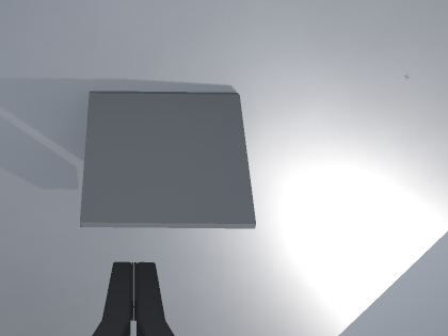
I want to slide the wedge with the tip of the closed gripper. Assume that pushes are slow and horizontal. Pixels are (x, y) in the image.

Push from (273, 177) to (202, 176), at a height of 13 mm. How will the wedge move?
It slides, and turns clockwise by about 20° (seen from above).

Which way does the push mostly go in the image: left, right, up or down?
left
